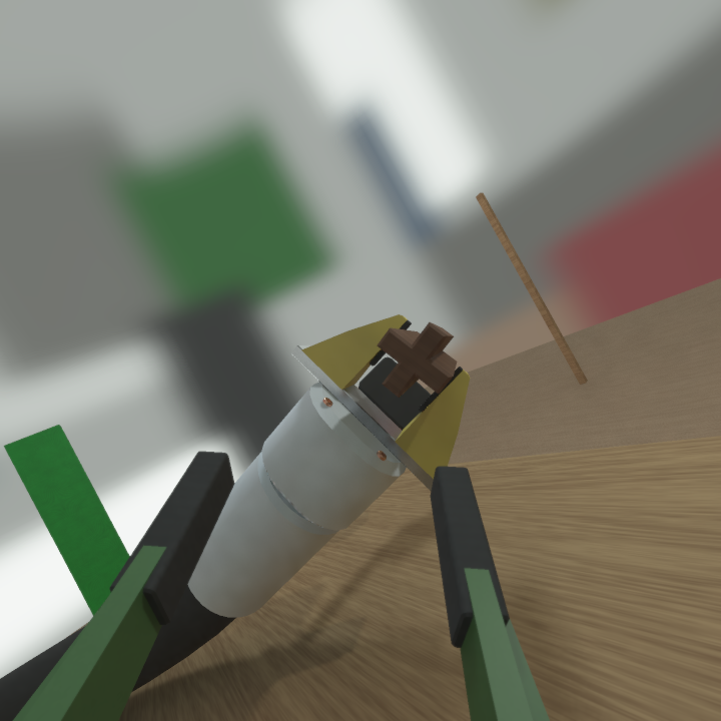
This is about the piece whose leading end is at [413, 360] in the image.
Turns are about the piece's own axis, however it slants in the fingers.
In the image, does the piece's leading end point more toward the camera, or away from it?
Toward

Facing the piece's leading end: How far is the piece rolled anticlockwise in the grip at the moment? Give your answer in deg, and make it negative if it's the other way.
5

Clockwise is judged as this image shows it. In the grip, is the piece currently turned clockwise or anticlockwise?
Anticlockwise

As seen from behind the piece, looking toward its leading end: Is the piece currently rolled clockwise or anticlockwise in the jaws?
Clockwise
